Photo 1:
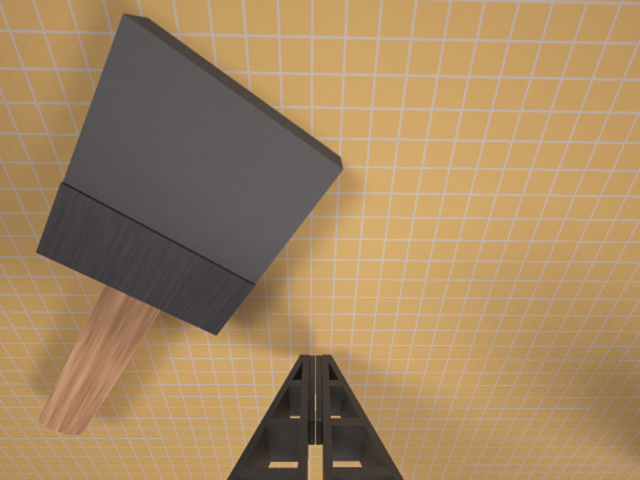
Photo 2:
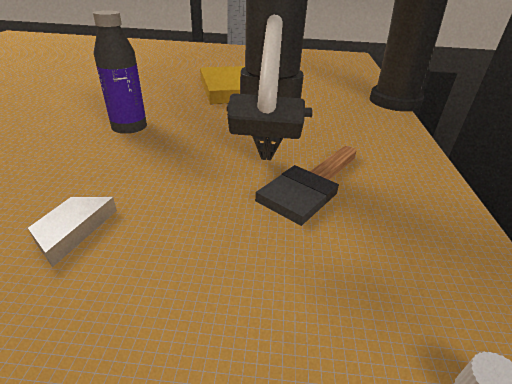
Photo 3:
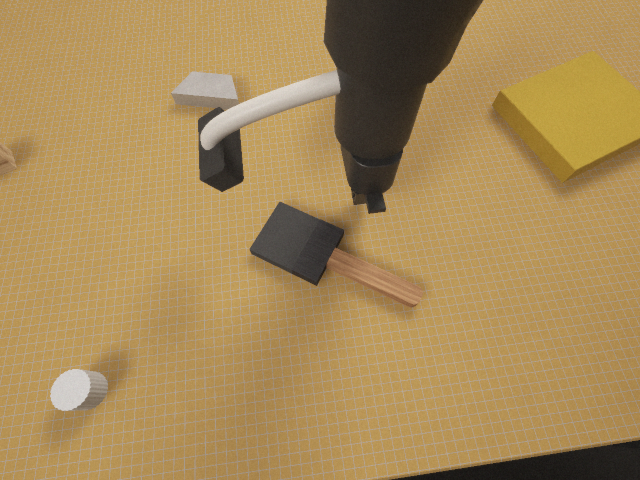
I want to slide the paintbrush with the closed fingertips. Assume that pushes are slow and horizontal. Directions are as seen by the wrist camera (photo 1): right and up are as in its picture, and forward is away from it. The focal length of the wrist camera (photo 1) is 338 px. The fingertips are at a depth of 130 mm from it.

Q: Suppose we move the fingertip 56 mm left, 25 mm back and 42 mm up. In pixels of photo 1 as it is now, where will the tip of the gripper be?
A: (136, 262)

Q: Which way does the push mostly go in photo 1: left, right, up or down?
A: left

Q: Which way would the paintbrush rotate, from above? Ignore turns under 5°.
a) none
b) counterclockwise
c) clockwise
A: a

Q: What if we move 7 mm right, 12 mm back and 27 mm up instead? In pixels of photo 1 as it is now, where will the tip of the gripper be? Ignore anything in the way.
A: (334, 303)

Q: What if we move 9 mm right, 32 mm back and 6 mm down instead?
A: (345, 429)

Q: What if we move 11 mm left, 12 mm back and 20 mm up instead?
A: (282, 321)

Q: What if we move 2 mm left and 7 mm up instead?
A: (310, 348)
